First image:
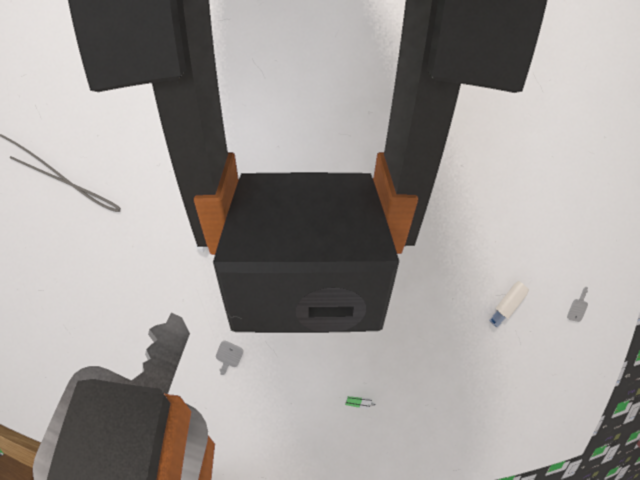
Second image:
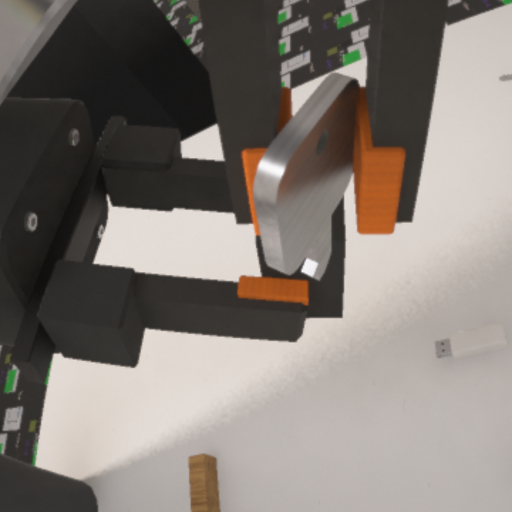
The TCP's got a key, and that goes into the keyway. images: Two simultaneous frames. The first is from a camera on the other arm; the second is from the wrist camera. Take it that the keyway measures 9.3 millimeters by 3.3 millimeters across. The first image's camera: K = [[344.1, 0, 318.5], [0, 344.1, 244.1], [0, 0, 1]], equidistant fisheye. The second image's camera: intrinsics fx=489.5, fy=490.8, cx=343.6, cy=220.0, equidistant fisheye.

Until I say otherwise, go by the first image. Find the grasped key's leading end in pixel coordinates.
[175, 317]
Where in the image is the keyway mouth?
[331, 311]
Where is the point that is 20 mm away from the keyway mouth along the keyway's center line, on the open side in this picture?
[337, 400]
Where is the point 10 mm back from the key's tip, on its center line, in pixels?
[159, 355]
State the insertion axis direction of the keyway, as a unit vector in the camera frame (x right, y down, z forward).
[-0.03, -0.63, 0.77]
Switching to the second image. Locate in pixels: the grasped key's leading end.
[316, 273]
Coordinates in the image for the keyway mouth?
[309, 171]
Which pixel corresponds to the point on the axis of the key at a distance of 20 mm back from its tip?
[314, 218]
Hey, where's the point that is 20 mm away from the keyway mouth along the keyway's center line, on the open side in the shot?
[307, 108]
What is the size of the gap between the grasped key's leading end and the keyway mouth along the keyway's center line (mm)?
0.7
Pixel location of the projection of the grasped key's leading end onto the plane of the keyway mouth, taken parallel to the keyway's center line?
[316, 275]
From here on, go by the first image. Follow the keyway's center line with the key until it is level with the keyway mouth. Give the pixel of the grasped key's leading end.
[176, 315]
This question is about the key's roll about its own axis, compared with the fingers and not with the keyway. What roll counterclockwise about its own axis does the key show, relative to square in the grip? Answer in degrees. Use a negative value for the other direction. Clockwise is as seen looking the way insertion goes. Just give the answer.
-27
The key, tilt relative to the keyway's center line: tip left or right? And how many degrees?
6° right
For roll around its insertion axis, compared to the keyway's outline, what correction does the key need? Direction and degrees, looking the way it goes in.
Counterclockwise 27°
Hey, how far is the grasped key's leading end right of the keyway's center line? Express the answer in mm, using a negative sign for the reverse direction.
-32.6
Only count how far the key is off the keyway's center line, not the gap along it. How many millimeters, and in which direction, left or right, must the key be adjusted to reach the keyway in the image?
32.6 mm, right
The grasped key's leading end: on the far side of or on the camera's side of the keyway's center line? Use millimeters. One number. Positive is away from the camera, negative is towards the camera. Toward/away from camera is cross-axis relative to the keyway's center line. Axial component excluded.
8.9
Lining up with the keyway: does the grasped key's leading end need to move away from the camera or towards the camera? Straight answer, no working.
Towards
